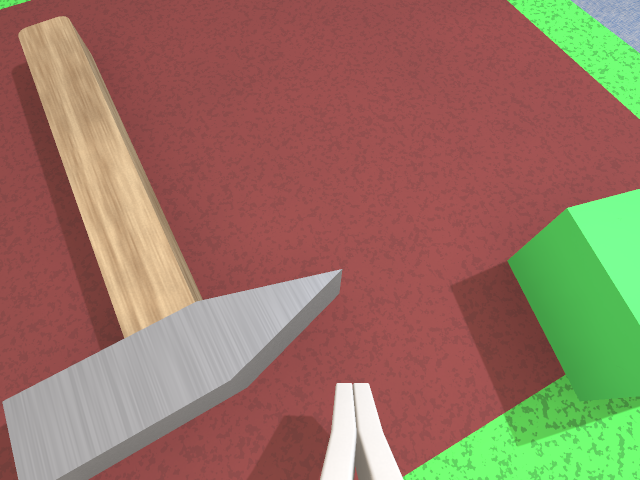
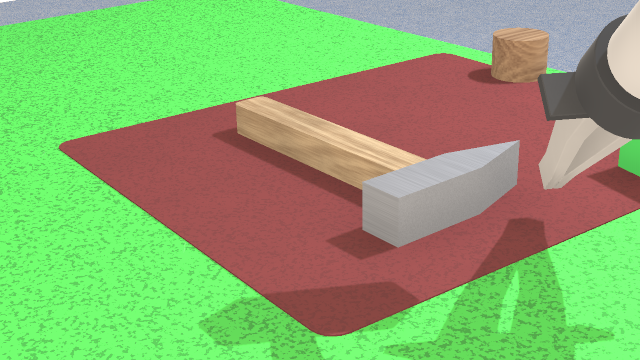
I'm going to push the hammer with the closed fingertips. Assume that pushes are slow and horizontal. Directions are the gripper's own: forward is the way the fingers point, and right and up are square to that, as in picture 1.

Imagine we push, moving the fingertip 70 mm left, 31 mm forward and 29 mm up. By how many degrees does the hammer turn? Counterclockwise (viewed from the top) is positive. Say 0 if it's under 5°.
38

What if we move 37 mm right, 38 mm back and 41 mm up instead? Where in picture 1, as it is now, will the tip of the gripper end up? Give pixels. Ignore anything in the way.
(536, 388)

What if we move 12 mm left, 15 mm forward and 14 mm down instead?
(318, 400)
